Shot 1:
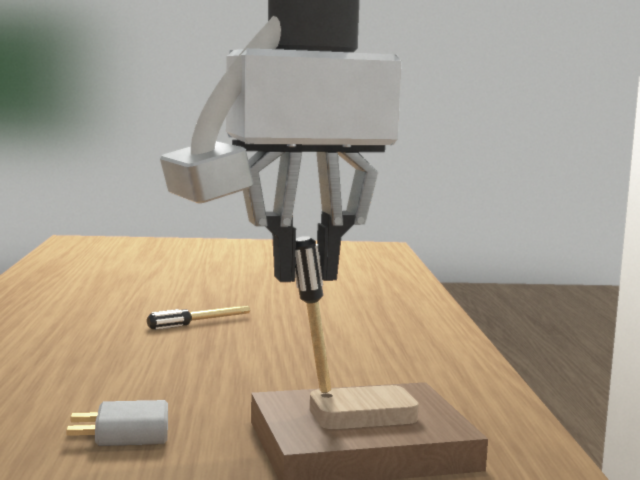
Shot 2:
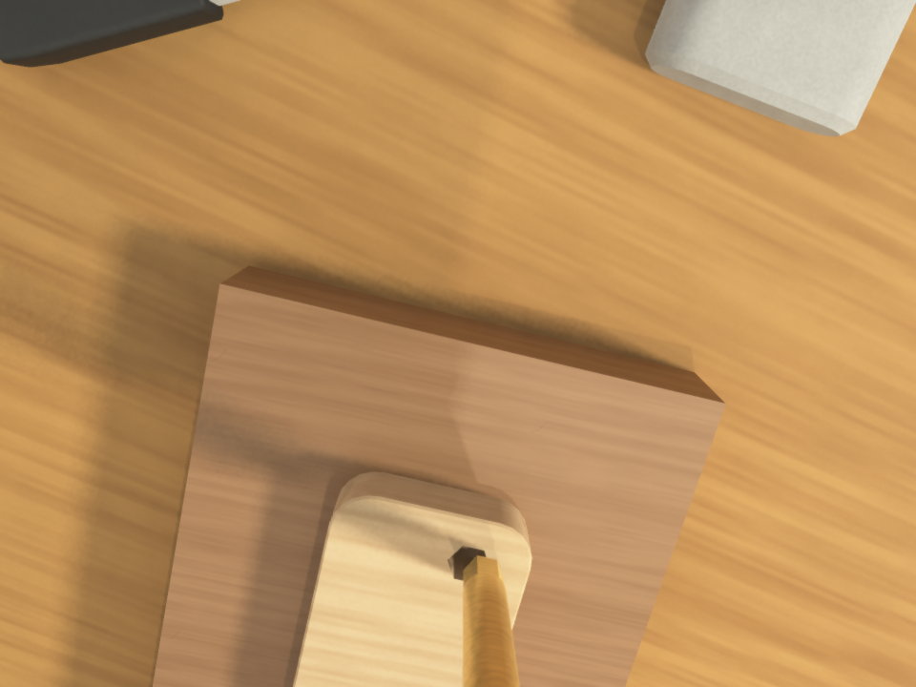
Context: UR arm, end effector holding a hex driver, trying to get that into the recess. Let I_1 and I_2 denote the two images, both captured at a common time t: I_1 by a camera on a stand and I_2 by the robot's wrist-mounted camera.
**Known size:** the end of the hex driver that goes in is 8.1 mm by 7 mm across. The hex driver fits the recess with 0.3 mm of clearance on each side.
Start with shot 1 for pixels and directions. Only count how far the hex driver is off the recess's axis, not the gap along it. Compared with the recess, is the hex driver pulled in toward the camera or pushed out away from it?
Pushed out
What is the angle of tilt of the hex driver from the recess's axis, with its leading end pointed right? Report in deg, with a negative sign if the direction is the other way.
9.6
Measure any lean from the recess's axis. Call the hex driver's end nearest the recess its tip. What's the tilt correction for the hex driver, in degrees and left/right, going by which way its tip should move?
9.6° left
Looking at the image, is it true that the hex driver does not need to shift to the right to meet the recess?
No
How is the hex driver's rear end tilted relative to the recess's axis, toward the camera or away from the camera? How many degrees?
toward, 6.0 degrees
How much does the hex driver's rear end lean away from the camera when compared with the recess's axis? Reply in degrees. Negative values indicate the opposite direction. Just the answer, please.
-6.0
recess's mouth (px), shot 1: [326, 395]
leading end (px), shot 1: [325, 390]
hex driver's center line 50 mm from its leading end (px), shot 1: [315, 320]
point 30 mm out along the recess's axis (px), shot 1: [328, 351]
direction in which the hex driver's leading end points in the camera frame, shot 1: [0.14, 0.95, 0.28]
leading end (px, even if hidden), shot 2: [483, 573]
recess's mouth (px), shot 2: [468, 564]
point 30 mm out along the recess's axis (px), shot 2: [471, 665]
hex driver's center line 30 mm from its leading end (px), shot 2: [488, 644]
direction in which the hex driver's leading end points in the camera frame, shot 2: [0.01, -0.06, 1.00]
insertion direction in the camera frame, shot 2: [0.00, -0.26, 0.97]
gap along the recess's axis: 2.2 mm
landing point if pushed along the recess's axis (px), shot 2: [482, 567]
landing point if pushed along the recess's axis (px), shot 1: [325, 393]
